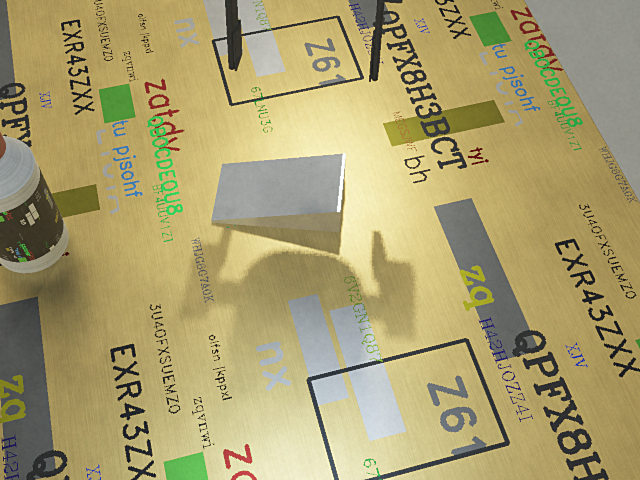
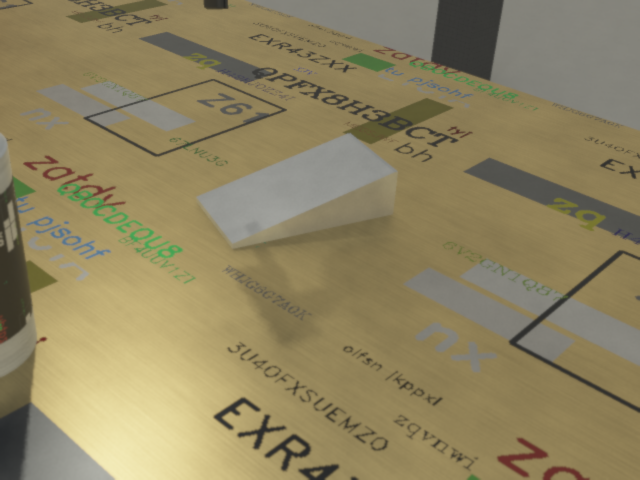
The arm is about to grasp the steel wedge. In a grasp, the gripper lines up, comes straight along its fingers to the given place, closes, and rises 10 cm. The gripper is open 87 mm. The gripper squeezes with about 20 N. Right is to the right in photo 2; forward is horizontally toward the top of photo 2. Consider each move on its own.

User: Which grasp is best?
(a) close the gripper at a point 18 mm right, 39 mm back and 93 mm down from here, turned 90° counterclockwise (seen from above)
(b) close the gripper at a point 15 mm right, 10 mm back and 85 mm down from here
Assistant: (a)

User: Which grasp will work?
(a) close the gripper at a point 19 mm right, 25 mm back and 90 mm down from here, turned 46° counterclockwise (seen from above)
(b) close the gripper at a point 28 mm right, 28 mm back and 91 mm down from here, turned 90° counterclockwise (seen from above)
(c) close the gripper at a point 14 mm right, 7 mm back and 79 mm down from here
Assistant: (b)

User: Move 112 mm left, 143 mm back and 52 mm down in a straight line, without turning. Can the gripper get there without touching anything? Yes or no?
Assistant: No

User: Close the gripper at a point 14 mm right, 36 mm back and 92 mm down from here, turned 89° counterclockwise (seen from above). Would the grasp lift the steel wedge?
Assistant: Yes

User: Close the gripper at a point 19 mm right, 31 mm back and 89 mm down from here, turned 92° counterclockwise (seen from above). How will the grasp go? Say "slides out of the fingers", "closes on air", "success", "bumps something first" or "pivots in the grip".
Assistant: success

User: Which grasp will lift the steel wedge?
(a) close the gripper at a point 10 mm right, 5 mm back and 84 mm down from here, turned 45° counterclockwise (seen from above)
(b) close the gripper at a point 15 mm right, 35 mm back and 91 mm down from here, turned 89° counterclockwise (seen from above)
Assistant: (b)

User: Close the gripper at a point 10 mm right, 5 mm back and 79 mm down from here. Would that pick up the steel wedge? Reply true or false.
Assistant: false

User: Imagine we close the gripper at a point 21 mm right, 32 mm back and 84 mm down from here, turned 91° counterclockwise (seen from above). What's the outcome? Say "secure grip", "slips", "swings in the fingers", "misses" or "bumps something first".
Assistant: secure grip
